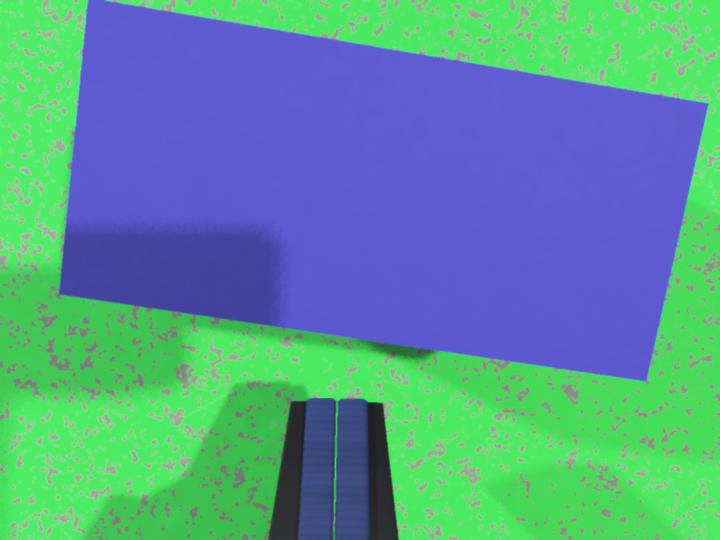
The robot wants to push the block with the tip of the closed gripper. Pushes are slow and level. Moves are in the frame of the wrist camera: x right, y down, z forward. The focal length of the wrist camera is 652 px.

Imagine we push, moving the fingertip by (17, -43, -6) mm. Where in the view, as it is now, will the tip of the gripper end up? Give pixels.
(430, 194)

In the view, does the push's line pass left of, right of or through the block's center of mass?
Right of it

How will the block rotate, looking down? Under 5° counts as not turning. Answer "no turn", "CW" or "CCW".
CCW

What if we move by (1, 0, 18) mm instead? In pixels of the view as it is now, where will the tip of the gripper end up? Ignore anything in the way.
(344, 405)

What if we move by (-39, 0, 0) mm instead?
(134, 425)

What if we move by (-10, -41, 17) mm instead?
(292, 220)

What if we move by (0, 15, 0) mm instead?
(336, 506)
